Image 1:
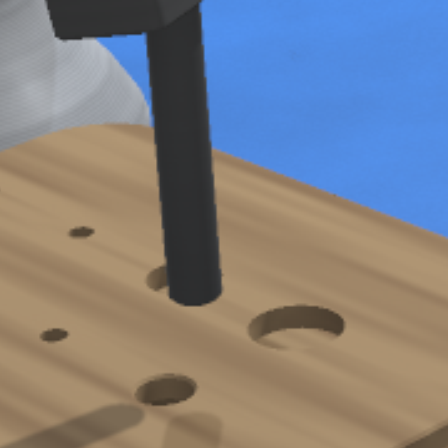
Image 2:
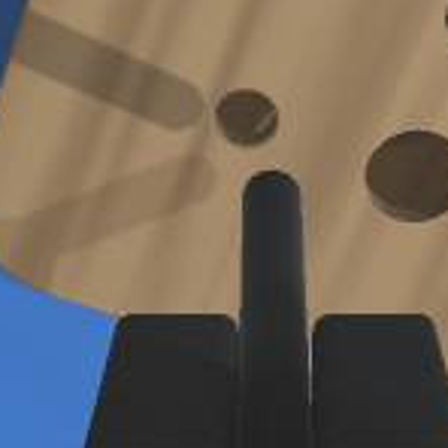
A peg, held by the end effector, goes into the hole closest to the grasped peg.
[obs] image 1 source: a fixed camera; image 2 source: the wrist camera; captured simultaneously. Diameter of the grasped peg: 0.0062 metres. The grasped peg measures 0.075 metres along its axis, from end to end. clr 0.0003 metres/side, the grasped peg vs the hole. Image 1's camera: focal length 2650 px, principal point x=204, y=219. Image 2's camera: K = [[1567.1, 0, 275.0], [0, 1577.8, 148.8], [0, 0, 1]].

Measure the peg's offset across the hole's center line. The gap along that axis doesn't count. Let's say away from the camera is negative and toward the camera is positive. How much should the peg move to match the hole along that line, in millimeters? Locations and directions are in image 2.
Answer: +3 mm
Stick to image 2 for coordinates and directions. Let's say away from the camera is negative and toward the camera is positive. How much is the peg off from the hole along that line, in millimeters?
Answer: -3 mm
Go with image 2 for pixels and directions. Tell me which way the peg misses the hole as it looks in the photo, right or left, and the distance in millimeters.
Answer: Right, 3 millimeters
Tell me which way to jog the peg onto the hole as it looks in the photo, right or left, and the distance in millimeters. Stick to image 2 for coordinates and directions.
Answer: Left, 3 millimeters
